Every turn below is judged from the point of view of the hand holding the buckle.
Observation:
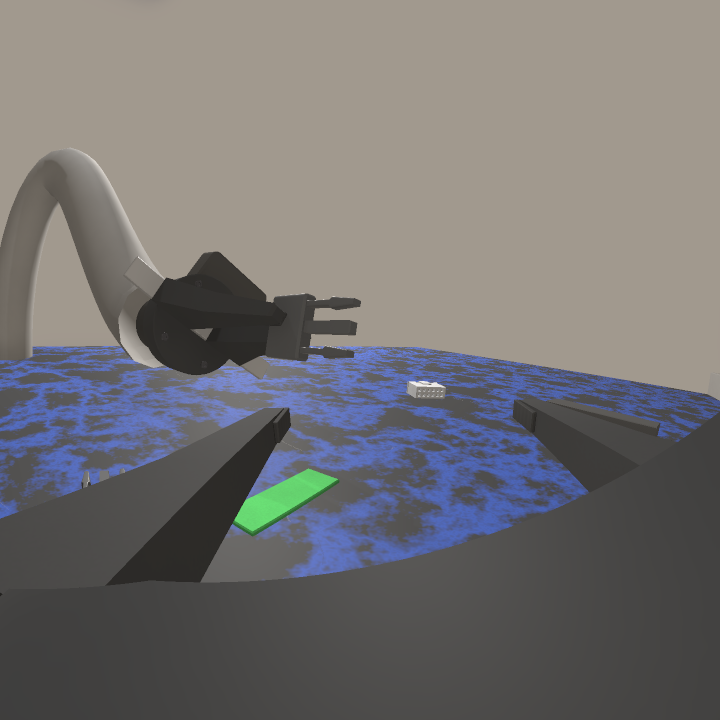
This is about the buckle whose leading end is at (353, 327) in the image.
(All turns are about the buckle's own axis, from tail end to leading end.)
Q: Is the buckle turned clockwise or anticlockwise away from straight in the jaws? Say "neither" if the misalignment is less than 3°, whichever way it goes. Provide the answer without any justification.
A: clockwise
